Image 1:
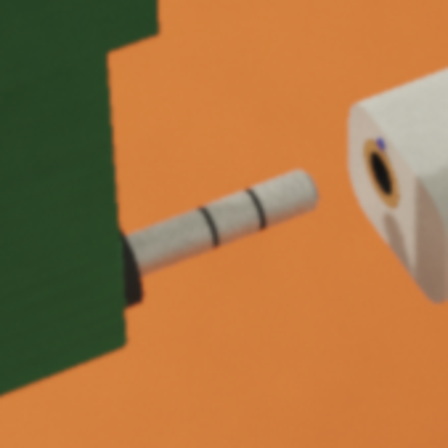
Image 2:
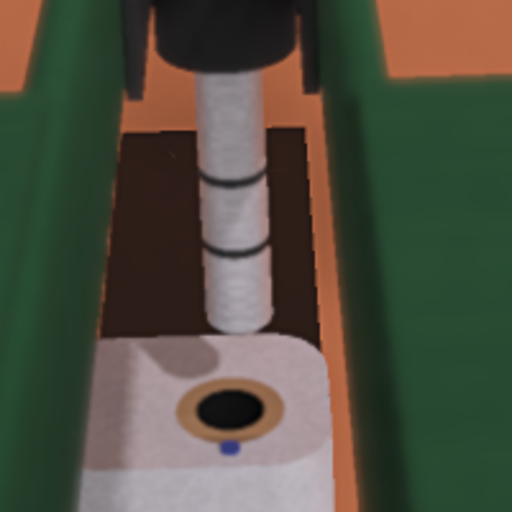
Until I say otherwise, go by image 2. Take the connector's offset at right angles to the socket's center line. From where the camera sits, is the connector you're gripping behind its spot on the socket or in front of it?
In front
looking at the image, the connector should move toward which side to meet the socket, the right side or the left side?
the left side
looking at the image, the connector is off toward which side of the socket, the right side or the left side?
the right side
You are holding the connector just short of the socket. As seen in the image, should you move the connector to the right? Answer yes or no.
No
